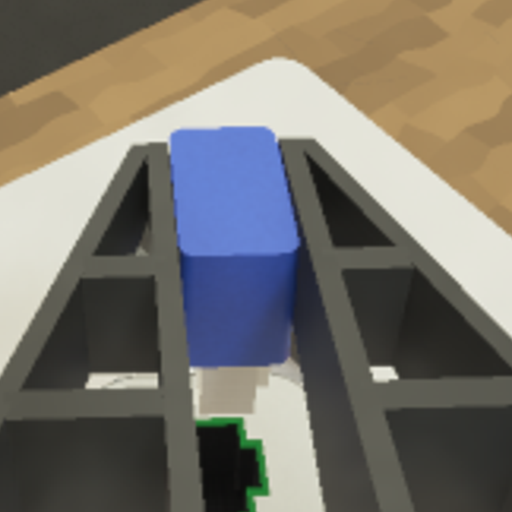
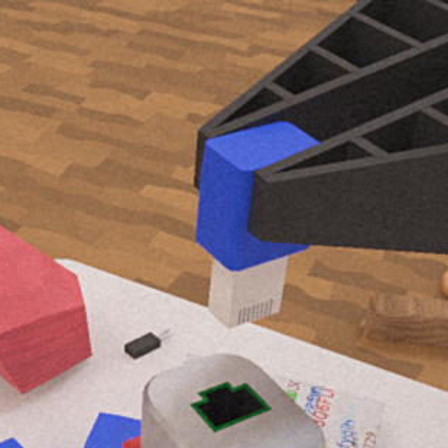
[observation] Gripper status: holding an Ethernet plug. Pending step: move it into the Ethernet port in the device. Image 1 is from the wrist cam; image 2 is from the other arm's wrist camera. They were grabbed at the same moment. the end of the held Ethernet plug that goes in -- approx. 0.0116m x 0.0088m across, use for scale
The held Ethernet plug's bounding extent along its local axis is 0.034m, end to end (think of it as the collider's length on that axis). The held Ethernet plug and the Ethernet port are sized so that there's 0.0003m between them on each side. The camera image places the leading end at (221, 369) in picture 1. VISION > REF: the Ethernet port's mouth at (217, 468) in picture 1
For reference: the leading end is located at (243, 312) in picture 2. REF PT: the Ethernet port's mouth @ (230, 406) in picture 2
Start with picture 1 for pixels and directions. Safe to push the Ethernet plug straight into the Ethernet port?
Yes. It's lined up and straight, so guide it straight in.

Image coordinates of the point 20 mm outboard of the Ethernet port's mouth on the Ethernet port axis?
(221, 389)

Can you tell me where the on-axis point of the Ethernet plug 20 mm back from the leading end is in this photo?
(225, 271)

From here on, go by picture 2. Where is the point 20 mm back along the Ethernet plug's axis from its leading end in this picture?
(255, 220)

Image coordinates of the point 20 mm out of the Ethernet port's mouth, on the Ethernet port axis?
(240, 330)

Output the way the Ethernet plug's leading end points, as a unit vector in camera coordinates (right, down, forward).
[-0.02, 0.77, 0.64]

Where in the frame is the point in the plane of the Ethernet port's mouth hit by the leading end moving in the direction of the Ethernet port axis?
(231, 407)

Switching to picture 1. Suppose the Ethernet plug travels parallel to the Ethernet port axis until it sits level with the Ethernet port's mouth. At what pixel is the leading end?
(216, 468)

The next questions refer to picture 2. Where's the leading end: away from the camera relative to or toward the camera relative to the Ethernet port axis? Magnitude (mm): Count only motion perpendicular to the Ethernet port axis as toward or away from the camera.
Toward, 0.1 mm
